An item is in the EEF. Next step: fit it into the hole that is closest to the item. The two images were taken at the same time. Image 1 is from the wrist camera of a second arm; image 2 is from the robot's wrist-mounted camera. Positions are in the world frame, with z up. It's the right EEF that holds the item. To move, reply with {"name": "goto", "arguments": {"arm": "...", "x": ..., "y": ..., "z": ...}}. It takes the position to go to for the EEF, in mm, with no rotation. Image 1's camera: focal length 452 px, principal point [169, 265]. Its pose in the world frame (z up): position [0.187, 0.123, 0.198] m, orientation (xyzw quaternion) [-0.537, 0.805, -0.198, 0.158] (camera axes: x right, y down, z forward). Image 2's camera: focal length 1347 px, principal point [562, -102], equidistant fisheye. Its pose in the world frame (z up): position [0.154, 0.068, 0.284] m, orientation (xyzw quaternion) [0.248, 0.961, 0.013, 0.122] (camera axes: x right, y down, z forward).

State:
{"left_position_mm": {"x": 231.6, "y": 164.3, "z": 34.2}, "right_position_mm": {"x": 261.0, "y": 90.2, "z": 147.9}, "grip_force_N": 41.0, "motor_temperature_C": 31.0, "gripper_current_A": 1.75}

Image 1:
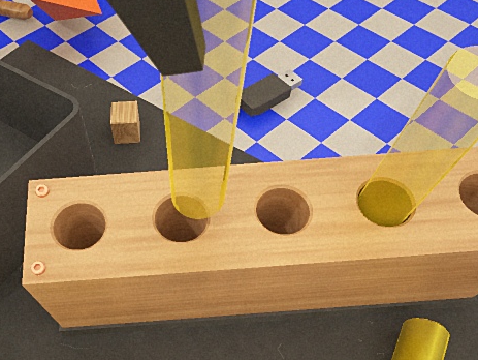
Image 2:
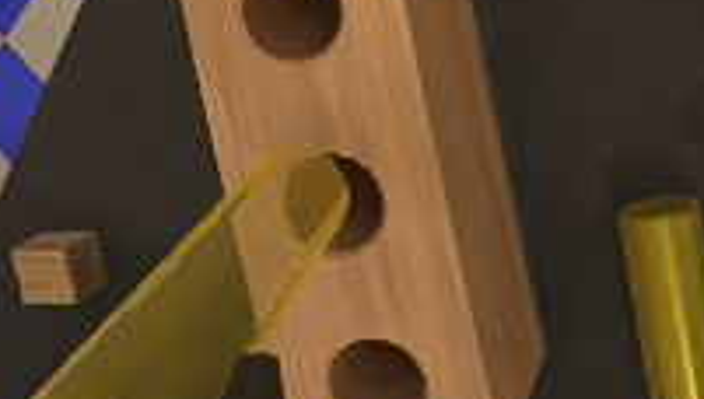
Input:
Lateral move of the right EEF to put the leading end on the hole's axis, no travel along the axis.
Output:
{"name": "goto", "arguments": {"arm": "right", "x": 261.9, "y": 96.3, "z": 147.8}}
